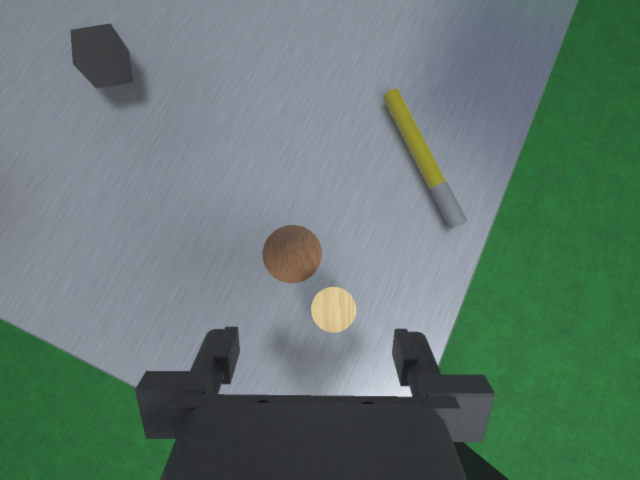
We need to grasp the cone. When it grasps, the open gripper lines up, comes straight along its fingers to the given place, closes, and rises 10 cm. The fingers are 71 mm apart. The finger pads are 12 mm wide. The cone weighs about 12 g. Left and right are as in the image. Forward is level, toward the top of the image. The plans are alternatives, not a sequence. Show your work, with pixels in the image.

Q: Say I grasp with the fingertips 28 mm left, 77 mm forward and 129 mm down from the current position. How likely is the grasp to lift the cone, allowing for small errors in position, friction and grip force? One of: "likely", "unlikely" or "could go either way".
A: Open fingertips: (240, 238) and (325, 239)
Their height above the table: 19 mm
Way in: clear.
The fingers overlap it by 8 mm from their tips.
They meet a corner or a slope.
That's too steep for friction to hold.
Answer: unlikely

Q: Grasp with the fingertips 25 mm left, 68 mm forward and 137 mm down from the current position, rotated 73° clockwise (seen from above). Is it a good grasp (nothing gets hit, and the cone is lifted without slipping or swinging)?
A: Open fingertips: (276, 212) and (298, 290)
Their height above the table: 11 mm
Way in: clear.
The fingers overlap it by 10 mm from their tips.
They meet a corner or a slope.
That's too steep for friction to hold.
Answer: No

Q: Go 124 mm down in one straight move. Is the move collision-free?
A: Path of the gripper's tip: (316, 340) to (316, 333)
Height above the table: 148 mm to 24 mm
Nothing is in the way.
Answer: Yes
